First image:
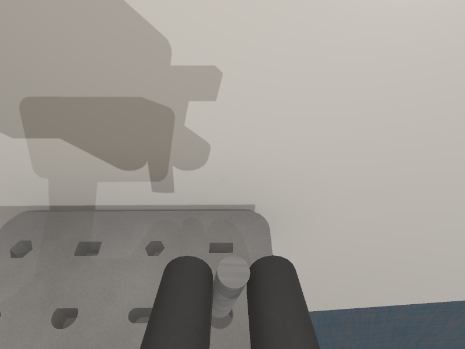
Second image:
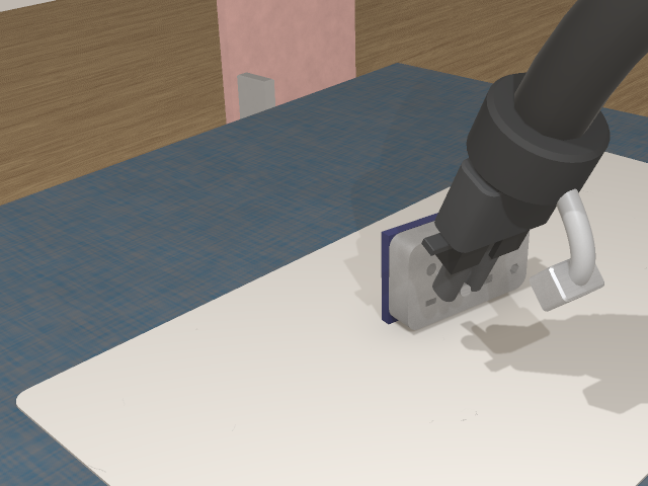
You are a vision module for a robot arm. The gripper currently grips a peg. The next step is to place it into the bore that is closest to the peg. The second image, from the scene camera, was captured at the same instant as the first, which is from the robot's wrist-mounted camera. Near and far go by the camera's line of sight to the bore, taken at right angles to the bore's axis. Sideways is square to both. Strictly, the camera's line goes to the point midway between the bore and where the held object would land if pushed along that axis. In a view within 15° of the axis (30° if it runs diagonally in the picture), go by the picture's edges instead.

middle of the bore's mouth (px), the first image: (220, 314)
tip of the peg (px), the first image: (219, 304)
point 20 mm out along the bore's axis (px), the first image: (218, 292)
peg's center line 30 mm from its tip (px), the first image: (232, 274)
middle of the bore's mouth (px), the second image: (431, 269)
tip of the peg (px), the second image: (440, 275)
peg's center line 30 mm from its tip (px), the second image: (463, 289)
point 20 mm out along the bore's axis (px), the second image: (450, 280)
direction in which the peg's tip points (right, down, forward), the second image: [-0.43, -0.30, 0.85]
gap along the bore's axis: 10 mm
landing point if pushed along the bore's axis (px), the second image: (431, 269)
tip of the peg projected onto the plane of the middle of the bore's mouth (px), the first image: (220, 314)

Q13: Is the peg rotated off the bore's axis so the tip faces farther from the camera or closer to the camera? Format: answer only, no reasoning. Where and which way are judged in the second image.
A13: farther

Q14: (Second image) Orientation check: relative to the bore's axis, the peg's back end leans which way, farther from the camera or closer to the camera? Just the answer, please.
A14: closer

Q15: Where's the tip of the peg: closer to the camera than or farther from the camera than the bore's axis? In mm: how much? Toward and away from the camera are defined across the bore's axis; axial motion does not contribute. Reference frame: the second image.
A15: 0 mm
